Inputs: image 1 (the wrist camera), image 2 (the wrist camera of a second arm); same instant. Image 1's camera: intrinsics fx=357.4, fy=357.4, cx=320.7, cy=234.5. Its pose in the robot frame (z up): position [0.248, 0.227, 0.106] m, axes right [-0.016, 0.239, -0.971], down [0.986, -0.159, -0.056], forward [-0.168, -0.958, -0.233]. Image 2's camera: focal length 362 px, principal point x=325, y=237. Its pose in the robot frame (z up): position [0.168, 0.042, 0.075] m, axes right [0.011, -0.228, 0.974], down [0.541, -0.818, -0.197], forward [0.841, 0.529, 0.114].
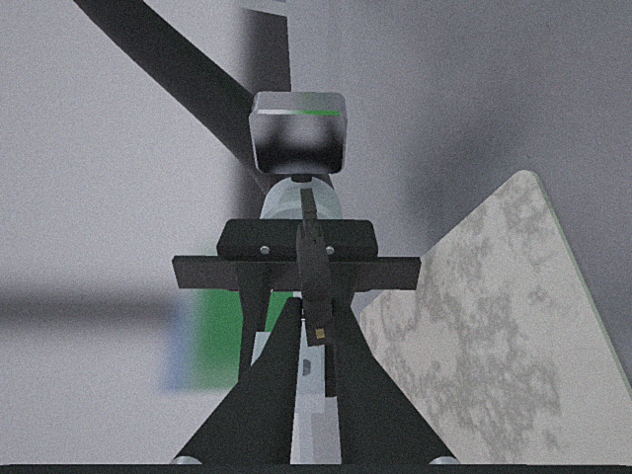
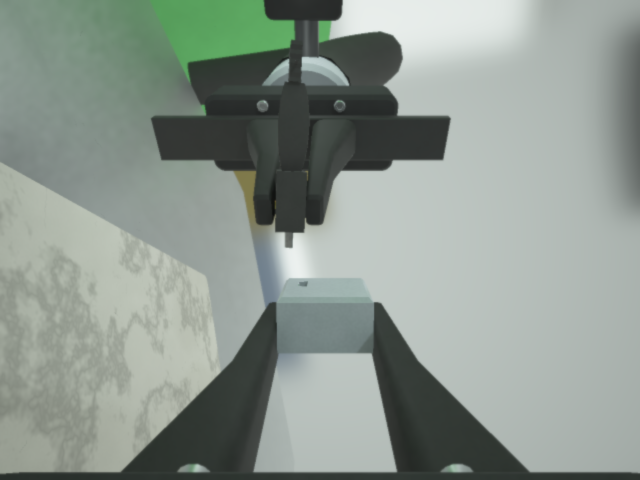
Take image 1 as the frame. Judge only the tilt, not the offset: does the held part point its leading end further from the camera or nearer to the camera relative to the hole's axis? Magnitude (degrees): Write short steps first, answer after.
If it were straight, the held part would be seen about 33° from end-on
It's seen about 38° from end-on
Its tail end leans 38 - 33 = 5° further from the camera, so its leading end points nearer to the camera
So: 5° nearer
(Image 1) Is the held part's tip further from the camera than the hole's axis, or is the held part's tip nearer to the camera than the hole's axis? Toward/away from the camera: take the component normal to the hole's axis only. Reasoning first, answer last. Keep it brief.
Image 1: leading end at x=318, y=339, hole at x=306, y=367
Image 2: leading end at x=288, y=246, hole at x=303, y=283
Let g be the gap along the axis, d the offset away from image 1's camera, and s the offset to the right in image 1
s ≈ 4.3 mm
In image 1 it looks 8.8 mm out along the axis: 0.49 g + 0.87 d - 0.03 s = 8.8
In image 2 it looks 11.6 mm out along the axis: 0.97 g - 0.25 d + 0.01 s = 11.6
Solving: g = 12.7 mm, d = 3.1 mm
So: Further
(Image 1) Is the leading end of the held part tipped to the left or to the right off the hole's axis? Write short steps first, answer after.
Leading end at x=318, y=339
50 mm back along its center line: x=309, y=218
If it were straight, that would be at x=320, y=227
The difference has a component of 10.6 px to the left
At about 3.82 px/mm, that's 10.6 / 3.82 = 2.8 mm
Its tail end leans asin(2.8 / 50) = 3° that way, so its leading end points to the right
So: Right
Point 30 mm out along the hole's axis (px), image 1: x=305, y=316
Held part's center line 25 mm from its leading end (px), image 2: x=291, y=163
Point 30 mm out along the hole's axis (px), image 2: x=302, y=189
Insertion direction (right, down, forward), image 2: [0.00, 0.99, 0.13]
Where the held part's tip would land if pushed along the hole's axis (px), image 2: x=288, y=286
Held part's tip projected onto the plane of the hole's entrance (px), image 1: x=318, y=359
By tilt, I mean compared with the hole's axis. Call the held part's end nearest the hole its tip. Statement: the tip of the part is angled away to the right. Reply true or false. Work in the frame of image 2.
false
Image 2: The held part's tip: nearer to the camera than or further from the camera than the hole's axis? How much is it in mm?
2.8 mm nearer
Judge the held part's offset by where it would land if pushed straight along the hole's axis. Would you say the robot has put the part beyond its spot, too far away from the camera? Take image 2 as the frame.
No
